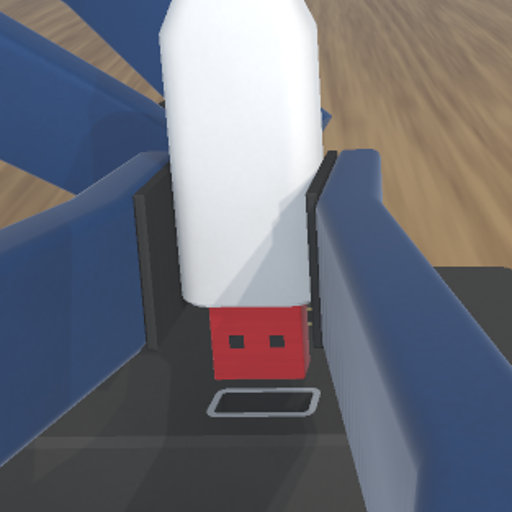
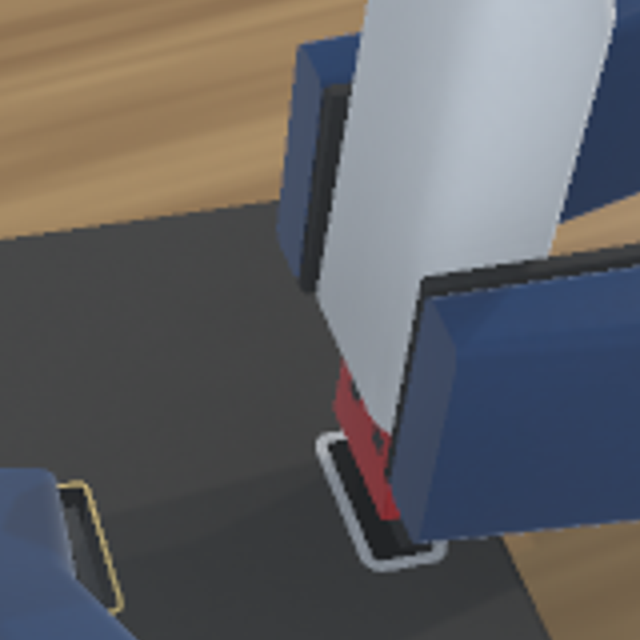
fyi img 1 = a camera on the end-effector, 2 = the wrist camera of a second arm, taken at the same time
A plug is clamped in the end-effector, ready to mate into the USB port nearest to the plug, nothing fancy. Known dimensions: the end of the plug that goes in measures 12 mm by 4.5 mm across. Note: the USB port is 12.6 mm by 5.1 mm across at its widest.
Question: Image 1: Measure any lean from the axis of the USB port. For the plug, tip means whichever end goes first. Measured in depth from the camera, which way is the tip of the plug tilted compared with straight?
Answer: Away from the camera
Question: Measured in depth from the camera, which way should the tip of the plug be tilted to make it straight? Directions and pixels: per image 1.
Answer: Toward the camera
